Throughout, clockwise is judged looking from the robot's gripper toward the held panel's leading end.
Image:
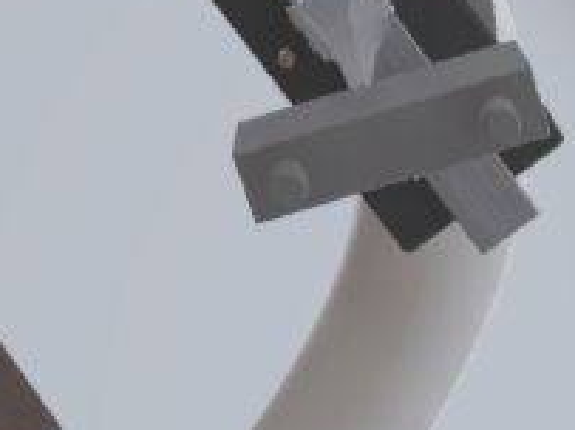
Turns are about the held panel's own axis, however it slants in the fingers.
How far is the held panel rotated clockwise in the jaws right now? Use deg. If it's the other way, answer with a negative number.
-19
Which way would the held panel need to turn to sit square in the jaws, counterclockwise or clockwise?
clockwise
